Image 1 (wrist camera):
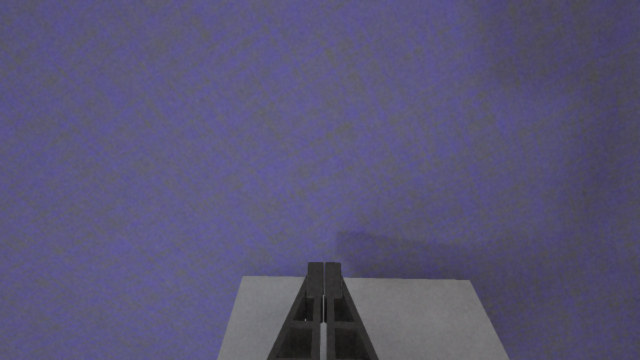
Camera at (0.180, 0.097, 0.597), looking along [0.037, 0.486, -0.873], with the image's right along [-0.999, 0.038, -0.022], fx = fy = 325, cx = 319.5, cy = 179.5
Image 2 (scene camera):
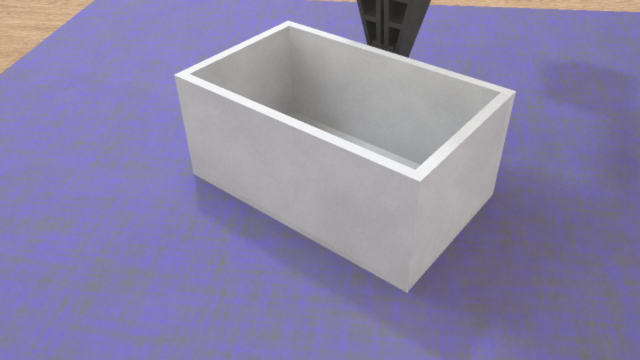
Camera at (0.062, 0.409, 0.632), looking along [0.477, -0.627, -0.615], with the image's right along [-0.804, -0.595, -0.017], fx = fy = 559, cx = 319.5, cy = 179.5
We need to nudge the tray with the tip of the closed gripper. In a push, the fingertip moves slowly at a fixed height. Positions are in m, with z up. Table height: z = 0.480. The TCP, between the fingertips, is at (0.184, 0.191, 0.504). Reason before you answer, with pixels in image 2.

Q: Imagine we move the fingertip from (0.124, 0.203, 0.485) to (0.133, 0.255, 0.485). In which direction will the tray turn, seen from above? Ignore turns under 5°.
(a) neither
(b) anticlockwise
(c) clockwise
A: Center of mass: (338, 146)
Path: (489, 156) to (414, 212)
Looking along the push, its line passes 0.039 m left of the center of mass.
Pushing on the left turns it clockwise.
Answer: c
